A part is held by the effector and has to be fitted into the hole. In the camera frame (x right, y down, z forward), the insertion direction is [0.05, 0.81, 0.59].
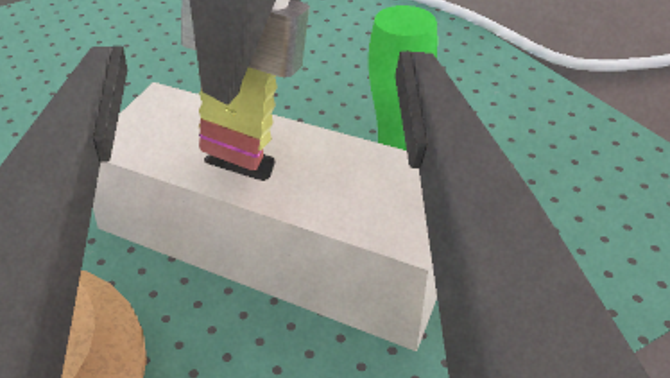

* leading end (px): (233, 154)
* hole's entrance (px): (241, 160)
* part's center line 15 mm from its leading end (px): (236, 104)
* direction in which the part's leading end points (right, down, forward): [-0.07, 0.86, 0.50]
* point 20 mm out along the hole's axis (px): (236, 99)
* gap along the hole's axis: 4.7 mm
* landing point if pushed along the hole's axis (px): (234, 168)
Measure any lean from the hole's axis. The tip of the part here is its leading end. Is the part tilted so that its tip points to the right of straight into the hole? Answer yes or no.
no
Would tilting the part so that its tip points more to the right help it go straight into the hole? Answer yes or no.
yes
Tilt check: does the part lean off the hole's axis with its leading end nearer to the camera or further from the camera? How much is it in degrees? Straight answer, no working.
nearer, 5°
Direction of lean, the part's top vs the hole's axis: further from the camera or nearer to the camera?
further
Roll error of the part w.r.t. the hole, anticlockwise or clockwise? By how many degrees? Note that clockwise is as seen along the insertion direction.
clockwise, 1°
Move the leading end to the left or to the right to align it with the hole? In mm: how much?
right, 2.1 mm
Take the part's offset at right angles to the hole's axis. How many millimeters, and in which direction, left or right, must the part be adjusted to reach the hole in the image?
2.1 mm, right
